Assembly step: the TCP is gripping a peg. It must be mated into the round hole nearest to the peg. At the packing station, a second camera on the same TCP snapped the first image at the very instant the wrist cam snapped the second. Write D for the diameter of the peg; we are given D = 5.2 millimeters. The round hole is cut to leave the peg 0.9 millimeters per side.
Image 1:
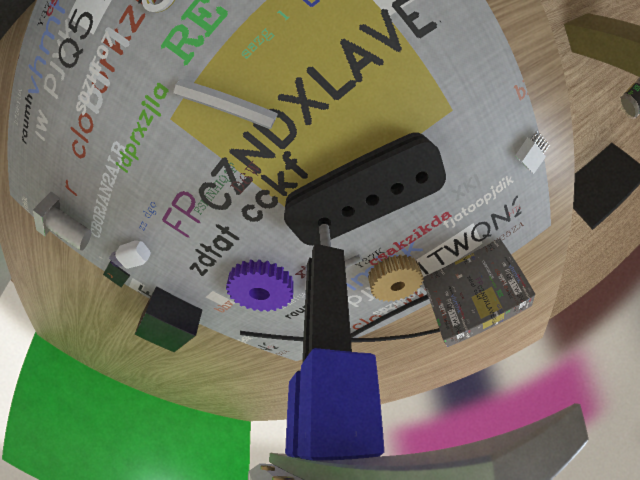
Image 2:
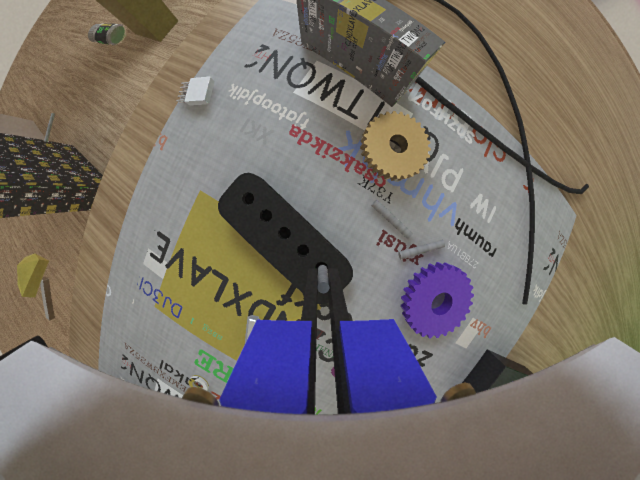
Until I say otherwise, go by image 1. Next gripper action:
It's lined up and straight, so slide it straight in.
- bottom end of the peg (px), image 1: (324, 227)
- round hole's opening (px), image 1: (324, 222)
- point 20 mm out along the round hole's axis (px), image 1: (326, 248)
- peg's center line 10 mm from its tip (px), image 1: (325, 240)
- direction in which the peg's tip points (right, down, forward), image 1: [-0.04, -0.68, 0.74]
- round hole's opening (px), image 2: (321, 268)
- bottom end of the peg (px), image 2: (322, 269)
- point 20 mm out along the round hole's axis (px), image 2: (321, 277)
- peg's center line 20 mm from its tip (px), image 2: (323, 279)
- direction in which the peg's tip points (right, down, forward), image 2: [0.00, -0.13, 0.99]
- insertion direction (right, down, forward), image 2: [0.00, -0.13, 0.99]
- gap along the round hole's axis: 3.4 mm
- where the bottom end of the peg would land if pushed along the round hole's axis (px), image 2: (322, 268)
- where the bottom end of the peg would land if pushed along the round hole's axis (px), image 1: (323, 223)
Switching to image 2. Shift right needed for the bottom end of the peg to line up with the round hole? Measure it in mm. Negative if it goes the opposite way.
-0.7
